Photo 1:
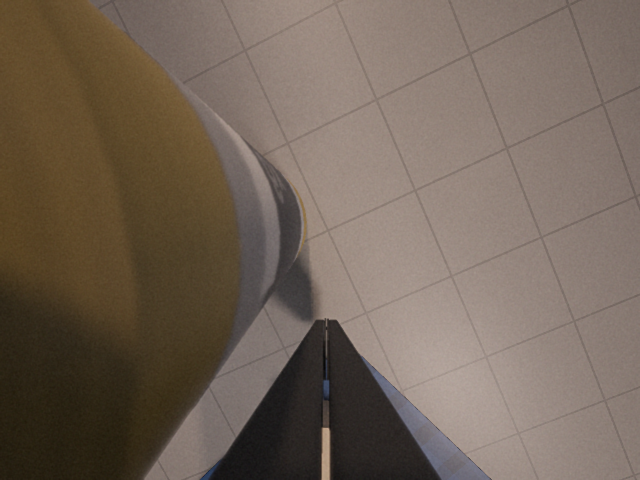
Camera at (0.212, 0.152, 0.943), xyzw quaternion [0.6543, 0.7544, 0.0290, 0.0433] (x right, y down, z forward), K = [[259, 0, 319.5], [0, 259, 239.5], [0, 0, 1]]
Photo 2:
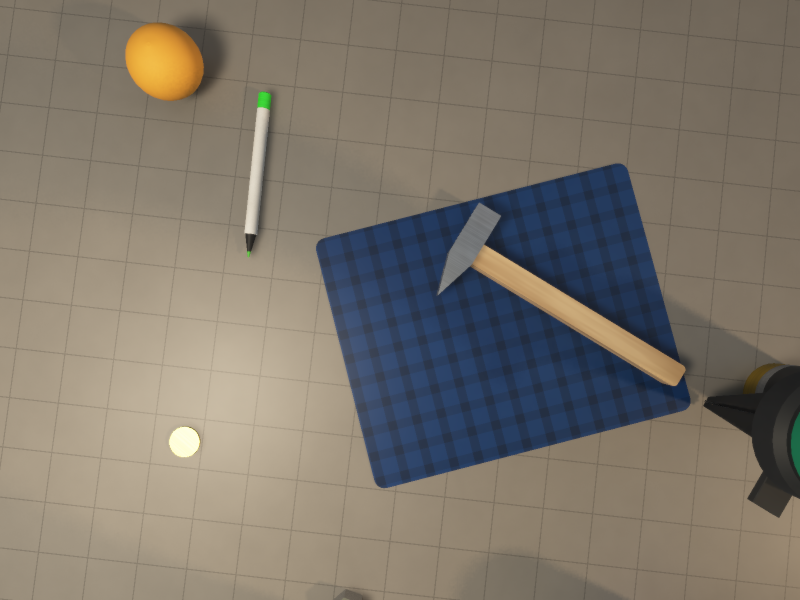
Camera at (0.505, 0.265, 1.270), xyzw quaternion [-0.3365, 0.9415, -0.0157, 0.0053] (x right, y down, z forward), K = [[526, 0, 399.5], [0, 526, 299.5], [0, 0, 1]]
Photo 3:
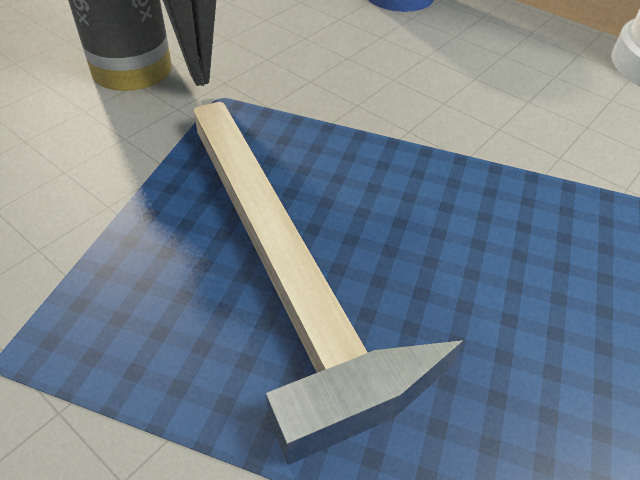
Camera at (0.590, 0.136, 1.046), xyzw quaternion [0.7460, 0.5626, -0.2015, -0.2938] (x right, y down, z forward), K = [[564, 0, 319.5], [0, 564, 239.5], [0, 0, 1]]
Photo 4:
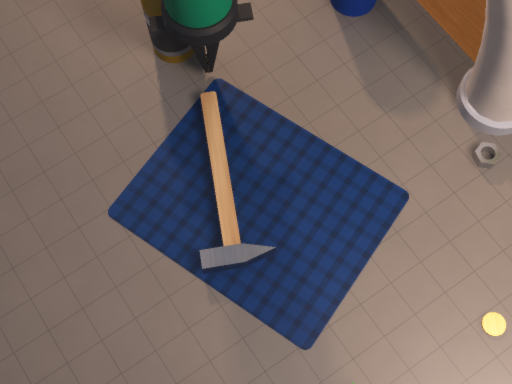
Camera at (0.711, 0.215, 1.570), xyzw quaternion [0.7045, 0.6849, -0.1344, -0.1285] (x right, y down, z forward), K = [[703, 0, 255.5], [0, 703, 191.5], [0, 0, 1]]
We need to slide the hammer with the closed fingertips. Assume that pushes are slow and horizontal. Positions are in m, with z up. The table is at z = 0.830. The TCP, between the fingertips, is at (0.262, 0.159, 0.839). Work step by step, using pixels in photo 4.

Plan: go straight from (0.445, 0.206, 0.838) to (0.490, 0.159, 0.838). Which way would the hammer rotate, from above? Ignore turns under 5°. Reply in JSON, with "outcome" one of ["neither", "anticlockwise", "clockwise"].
Center of mass: (229, 244)
Path: (250, 210) to (208, 250)
Looking along the push, its line passes 0.012 m right of the center of mass.
Pushing on the right turns it counterclockwise.
Answer: {"outcome": "anticlockwise"}
